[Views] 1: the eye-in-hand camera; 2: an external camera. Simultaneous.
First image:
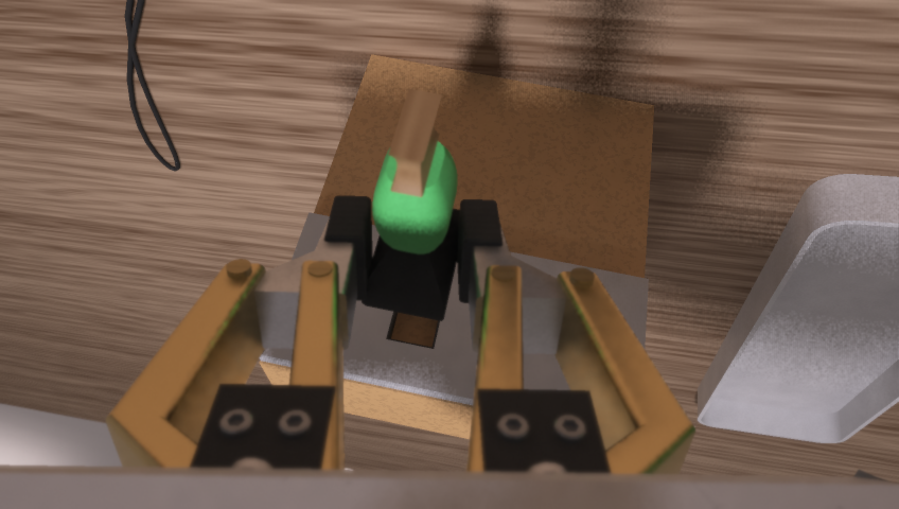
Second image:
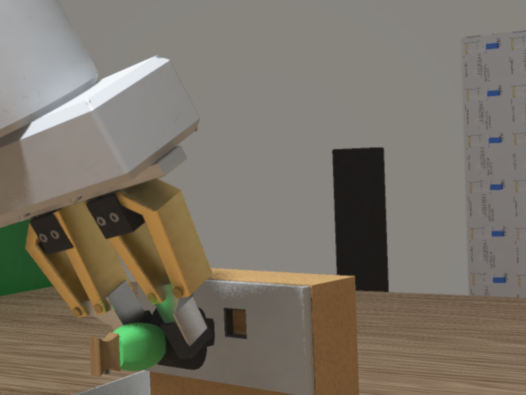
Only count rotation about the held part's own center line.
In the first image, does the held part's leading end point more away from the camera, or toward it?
Away

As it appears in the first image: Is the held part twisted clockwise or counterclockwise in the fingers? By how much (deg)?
Clockwise, 11 degrees

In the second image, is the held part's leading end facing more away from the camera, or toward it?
Away

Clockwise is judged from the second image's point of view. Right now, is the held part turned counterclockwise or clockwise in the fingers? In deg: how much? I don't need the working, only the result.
Clockwise, 11 degrees
